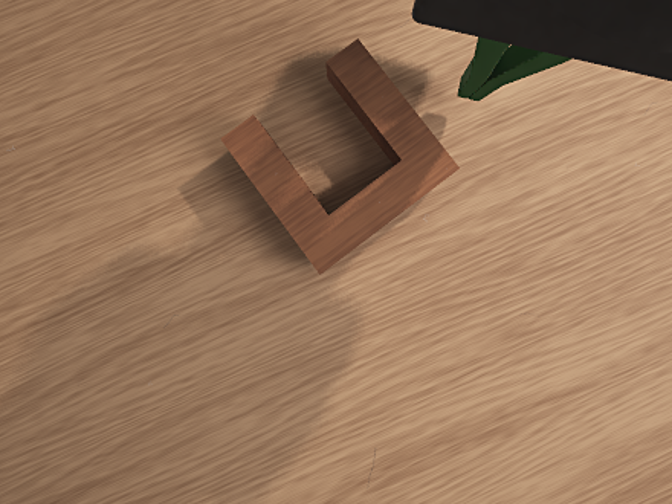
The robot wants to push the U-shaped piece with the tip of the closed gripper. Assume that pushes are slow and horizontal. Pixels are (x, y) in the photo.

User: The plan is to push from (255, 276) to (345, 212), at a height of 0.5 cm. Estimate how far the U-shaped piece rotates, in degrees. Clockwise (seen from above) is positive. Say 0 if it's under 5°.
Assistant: -17
